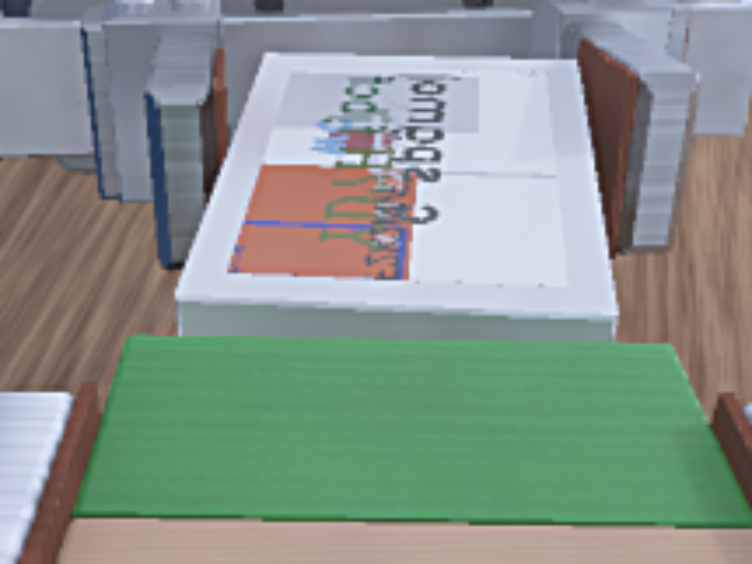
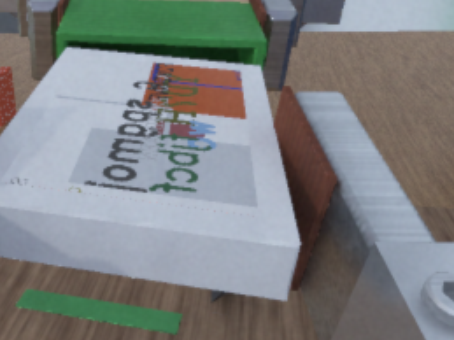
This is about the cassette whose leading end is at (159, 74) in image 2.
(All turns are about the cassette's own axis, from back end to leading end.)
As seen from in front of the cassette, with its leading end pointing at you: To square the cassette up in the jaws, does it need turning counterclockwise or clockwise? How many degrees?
1 degree clockwise
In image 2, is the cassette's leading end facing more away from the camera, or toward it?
away
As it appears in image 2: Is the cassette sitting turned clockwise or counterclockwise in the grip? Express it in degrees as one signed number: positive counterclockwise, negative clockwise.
-1
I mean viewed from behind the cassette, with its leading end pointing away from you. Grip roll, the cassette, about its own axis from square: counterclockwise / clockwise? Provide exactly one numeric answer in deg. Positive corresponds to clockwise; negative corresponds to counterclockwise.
1
